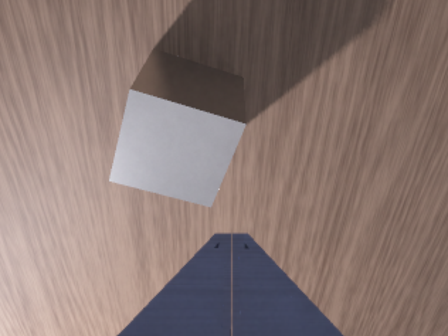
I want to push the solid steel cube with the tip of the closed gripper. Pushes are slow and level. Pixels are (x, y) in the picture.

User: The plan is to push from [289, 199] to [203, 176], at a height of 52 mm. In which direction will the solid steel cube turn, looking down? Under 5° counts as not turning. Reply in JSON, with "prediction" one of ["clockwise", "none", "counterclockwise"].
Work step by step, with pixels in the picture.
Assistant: In the picture, it goes mostly left.
The center of mass is at [181, 125]. Projected to the push's height, it's at [176, 143].
The push's line passes below the center of mass.
Pushing left, below the center of mass, turns it clockwise.
Answer: {"prediction": "clockwise"}
